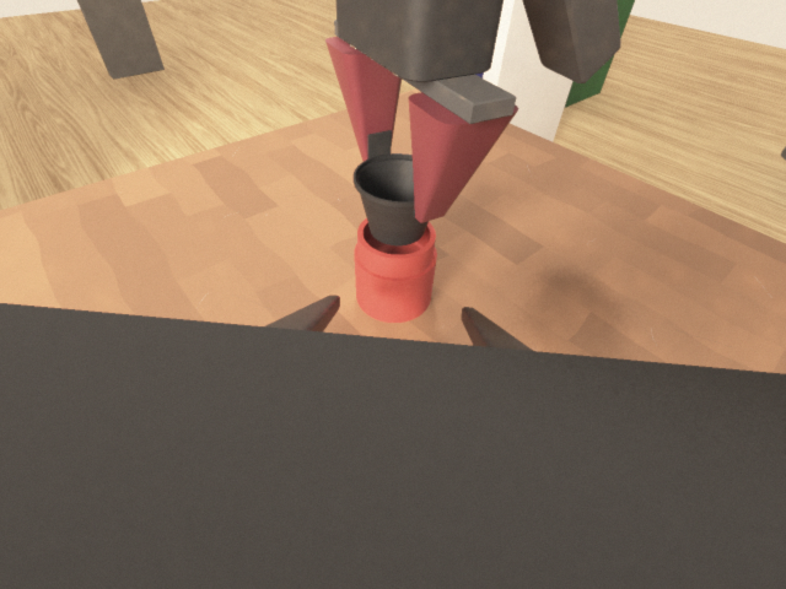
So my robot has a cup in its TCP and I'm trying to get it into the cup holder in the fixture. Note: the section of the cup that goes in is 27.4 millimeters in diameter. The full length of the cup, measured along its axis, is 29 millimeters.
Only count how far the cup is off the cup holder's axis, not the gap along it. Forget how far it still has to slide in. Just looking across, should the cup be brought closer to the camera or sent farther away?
closer
